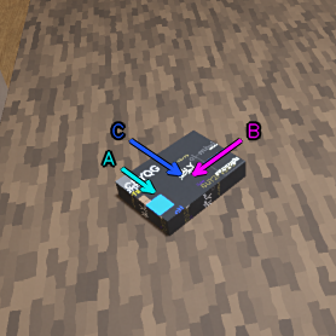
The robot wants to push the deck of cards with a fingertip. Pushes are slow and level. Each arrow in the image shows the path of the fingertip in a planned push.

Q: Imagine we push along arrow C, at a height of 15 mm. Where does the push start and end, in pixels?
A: From (131, 141) to (179, 173)

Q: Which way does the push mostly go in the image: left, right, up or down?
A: right

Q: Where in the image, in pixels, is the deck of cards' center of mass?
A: (182, 178)

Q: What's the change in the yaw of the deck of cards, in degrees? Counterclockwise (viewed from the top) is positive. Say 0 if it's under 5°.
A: 0
